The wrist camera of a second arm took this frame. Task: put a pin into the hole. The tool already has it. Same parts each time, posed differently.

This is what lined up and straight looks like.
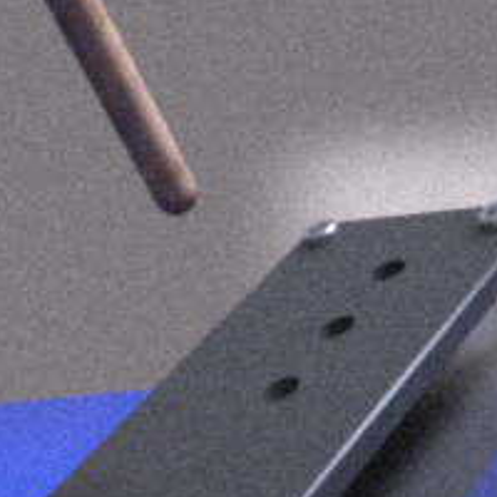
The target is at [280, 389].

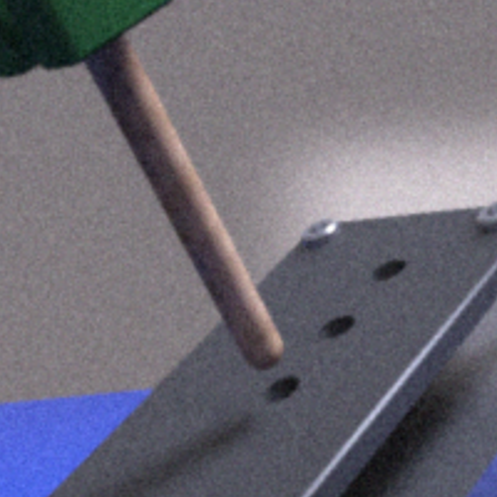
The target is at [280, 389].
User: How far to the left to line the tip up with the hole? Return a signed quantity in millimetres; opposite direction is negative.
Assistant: +0.4
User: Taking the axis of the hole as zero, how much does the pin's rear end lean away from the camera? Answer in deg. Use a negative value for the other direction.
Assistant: 0
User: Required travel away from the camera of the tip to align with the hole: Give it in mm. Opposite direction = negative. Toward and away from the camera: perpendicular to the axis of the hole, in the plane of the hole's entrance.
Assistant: +3.6
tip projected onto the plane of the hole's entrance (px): [289, 399]

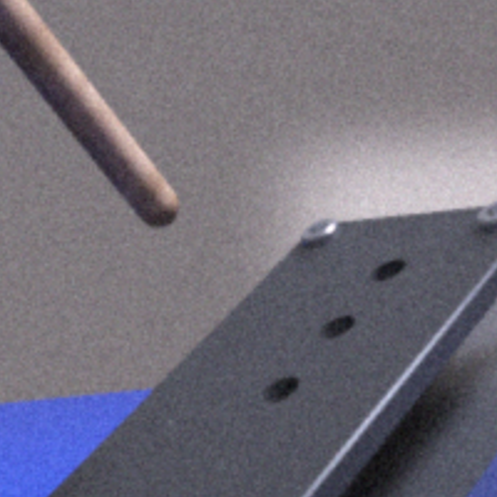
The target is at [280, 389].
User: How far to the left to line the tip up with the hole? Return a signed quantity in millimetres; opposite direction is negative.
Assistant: -2.3
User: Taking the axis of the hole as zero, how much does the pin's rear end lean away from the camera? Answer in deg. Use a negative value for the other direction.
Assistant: 0
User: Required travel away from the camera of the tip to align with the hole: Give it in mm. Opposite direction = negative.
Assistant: -5.7
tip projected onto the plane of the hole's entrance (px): [257, 381]

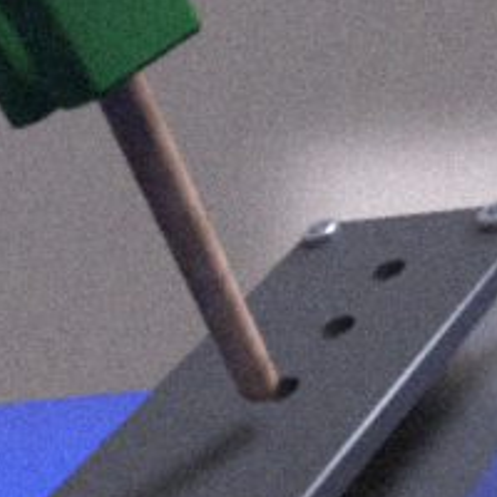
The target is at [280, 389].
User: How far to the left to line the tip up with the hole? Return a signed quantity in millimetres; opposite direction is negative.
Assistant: -2.5
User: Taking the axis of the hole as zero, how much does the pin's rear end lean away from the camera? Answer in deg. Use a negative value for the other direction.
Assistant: -9
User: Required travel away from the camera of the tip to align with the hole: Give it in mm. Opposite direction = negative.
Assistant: +5.9
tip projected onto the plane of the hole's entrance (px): [274, 416]

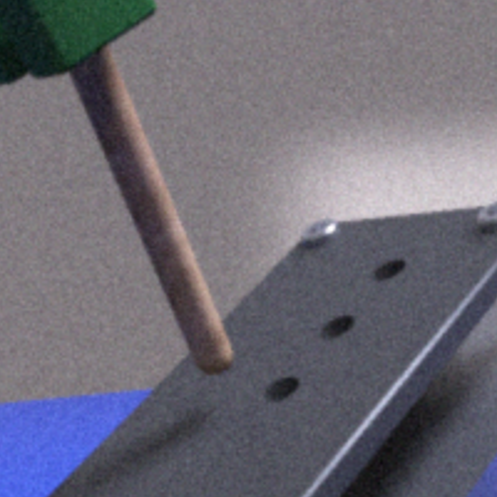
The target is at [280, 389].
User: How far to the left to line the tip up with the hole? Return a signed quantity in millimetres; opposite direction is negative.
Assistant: -6.2
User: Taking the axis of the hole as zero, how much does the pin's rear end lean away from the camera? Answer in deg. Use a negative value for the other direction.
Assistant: -2
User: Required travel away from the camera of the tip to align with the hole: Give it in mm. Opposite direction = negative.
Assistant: -4.3
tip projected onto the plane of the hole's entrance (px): [235, 398]

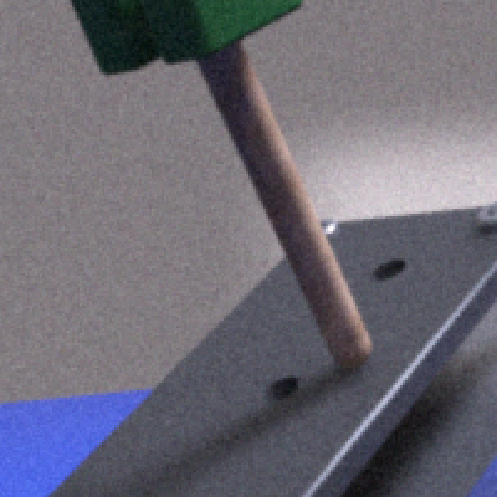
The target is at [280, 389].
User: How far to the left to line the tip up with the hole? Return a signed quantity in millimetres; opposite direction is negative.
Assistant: +11.0
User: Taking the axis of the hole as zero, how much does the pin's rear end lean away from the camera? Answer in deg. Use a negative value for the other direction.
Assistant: -2
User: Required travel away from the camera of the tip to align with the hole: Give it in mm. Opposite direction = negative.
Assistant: +4.0
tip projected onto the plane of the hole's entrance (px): [358, 364]

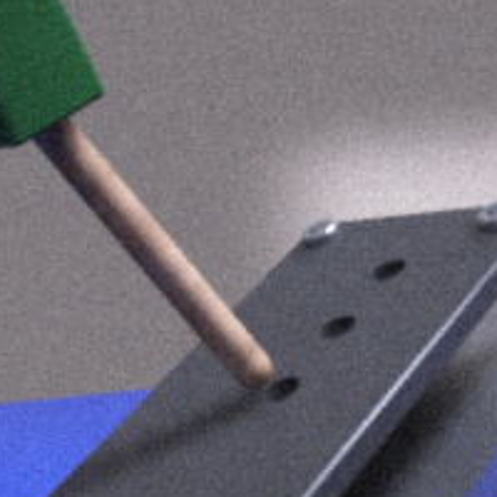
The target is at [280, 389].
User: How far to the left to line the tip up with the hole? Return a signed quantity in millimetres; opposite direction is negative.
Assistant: -1.5
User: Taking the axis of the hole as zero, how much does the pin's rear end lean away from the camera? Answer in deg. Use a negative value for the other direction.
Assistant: +15
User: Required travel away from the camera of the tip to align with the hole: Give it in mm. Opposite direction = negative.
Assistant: -0.8
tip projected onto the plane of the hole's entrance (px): [269, 392]
